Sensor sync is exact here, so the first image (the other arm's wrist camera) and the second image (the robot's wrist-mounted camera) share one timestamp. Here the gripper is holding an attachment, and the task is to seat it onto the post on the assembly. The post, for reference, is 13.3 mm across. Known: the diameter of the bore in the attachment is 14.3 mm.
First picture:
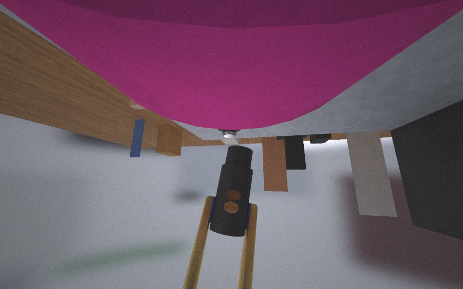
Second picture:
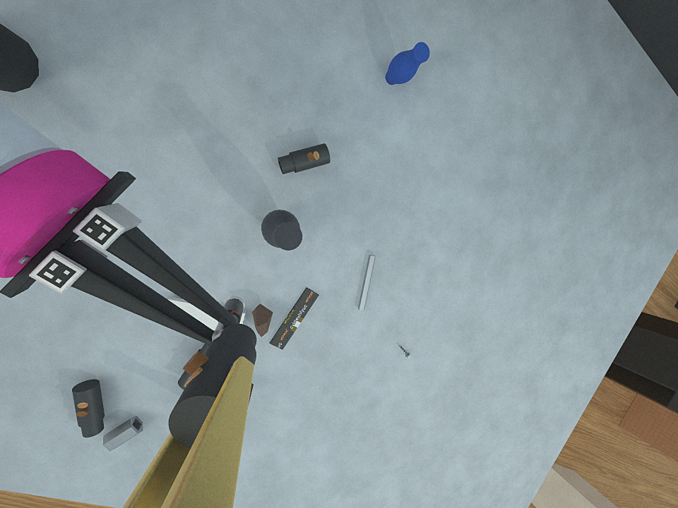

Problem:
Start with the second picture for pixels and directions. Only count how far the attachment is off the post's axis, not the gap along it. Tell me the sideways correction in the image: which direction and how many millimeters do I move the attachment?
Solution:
Left, 10 mm
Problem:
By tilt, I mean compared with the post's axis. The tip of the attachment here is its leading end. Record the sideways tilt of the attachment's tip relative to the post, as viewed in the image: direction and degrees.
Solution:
Right, 4°
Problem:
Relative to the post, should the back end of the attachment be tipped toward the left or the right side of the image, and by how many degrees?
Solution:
Toward the right side, 4 degrees
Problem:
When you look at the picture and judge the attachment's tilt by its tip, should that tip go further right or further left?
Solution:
The tip should go further left.
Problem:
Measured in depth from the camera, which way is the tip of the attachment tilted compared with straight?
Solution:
Toward the camera
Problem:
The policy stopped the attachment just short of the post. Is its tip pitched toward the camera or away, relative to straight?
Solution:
Its tip is pitched toward the camera.
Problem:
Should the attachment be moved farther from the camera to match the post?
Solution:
Yes
